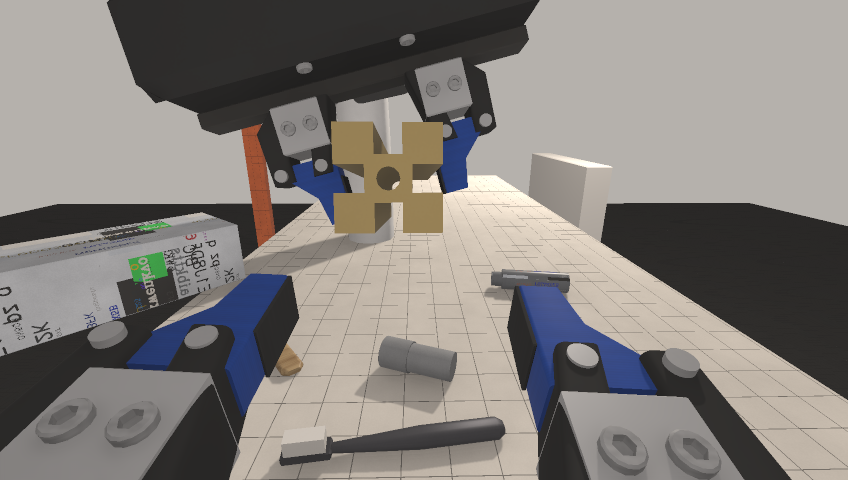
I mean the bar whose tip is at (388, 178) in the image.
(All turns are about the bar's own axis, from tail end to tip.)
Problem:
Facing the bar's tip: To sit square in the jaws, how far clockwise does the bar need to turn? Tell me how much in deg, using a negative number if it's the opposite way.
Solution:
-15
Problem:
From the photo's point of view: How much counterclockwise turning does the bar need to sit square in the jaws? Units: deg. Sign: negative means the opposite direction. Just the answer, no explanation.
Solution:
15
